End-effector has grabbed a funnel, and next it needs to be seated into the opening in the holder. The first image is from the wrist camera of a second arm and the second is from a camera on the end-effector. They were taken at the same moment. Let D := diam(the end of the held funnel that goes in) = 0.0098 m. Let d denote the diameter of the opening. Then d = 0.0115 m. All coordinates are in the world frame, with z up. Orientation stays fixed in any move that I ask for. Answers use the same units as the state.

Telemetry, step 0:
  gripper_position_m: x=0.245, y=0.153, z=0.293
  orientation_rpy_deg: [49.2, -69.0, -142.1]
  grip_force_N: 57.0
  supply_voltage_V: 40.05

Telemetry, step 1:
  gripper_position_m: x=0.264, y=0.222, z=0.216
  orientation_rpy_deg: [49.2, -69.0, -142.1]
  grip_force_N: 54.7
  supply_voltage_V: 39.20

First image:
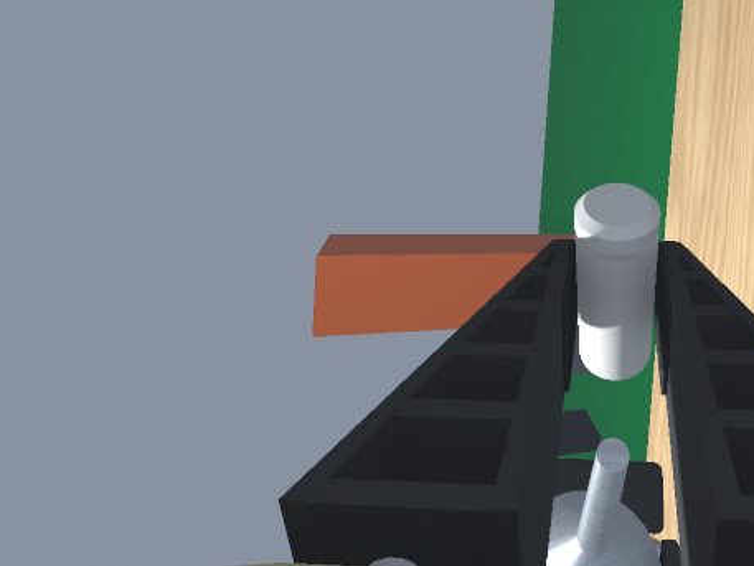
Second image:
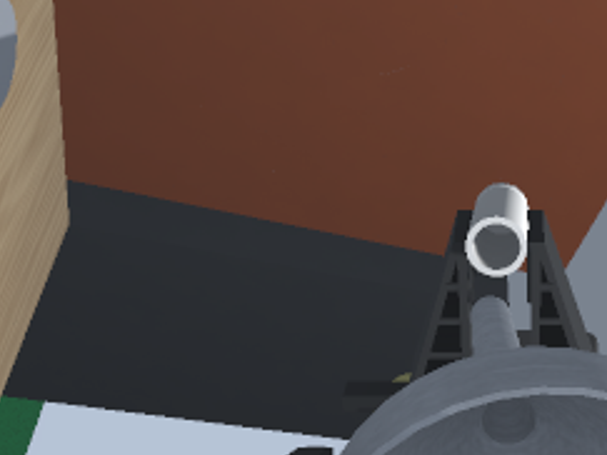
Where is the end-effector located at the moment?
x=0.264, y=0.222, z=0.216

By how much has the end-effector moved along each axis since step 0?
x=0.019, y=0.069, z=-0.077
